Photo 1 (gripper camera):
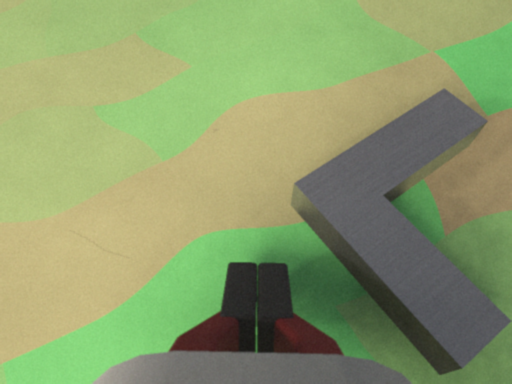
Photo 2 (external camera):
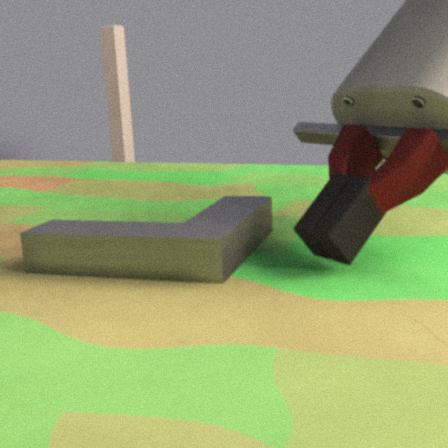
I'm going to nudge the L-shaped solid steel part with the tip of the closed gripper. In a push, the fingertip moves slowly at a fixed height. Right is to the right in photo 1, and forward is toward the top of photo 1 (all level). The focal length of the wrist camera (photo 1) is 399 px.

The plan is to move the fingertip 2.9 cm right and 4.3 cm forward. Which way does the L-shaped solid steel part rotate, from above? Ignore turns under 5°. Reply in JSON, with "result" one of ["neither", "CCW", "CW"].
{"result": "CW"}

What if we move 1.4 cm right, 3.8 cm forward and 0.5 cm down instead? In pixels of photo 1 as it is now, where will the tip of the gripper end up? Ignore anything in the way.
(291, 196)

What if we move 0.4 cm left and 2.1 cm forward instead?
(245, 226)
